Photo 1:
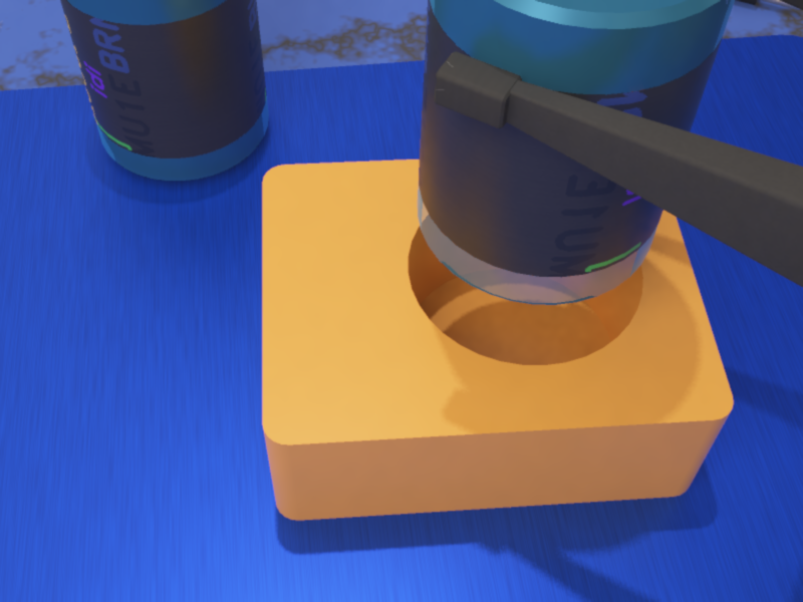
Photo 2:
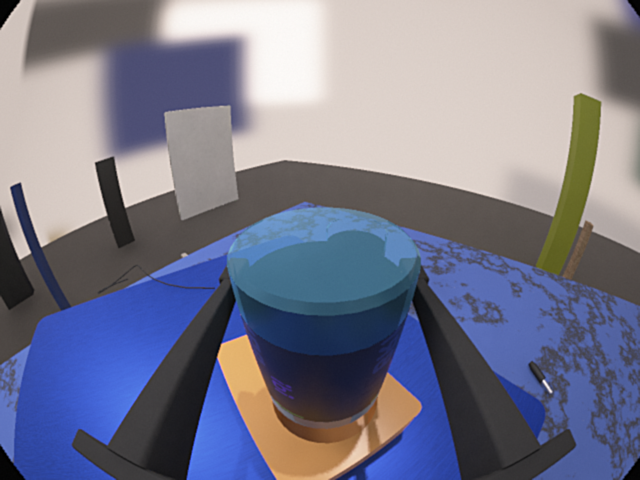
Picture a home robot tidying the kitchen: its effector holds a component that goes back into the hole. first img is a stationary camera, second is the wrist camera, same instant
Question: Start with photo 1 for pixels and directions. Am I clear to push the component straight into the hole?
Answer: Yes. It's lined up and straight, so guide it straight in.
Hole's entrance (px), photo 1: (525, 266)
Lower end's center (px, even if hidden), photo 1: (534, 214)
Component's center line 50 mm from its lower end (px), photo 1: (562, 67)
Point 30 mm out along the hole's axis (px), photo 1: (539, 194)
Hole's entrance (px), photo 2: (324, 394)
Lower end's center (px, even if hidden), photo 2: (323, 378)
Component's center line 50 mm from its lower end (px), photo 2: (323, 320)
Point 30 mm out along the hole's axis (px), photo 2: (325, 372)
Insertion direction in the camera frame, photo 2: [0.00, 0.89, 0.46]
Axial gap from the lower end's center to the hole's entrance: 22.8 mm
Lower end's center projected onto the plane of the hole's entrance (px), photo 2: (323, 394)
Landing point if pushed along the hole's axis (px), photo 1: (524, 268)
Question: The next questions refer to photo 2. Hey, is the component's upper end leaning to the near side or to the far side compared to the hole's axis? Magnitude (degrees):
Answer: 0°
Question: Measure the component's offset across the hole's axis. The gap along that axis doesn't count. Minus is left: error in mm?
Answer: -0.6 mm
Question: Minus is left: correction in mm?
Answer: 0.6 mm
